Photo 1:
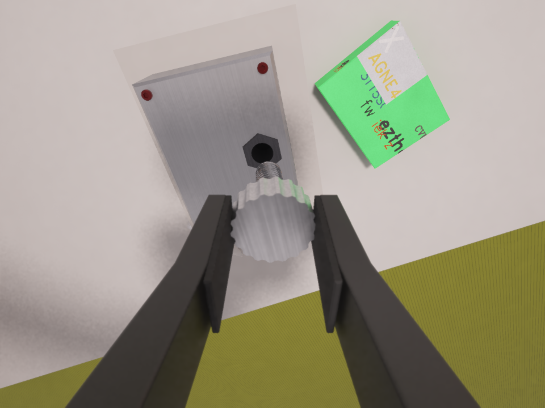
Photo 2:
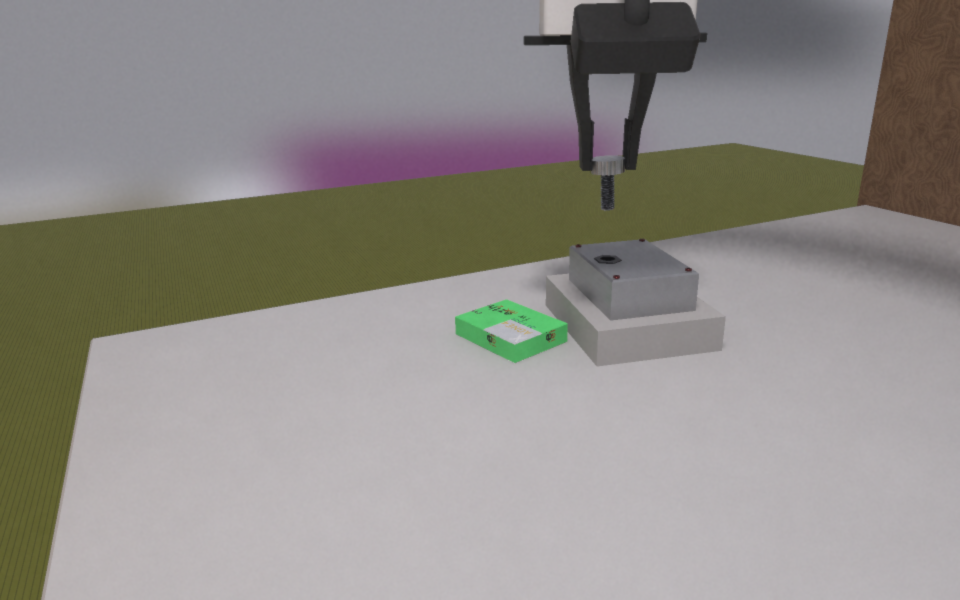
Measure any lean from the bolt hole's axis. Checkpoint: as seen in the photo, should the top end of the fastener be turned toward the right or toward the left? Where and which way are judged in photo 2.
right

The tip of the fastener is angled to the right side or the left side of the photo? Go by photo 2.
It is angled to the right side.

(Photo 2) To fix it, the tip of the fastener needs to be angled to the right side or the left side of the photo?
It needs to be angled to the left side.

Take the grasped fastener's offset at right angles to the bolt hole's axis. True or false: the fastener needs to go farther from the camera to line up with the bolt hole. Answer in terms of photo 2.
True

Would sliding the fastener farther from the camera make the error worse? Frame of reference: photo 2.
No

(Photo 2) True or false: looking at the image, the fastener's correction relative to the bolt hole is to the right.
True

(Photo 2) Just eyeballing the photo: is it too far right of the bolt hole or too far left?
It's too far left.

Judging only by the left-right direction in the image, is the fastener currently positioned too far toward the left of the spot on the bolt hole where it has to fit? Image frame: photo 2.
Yes
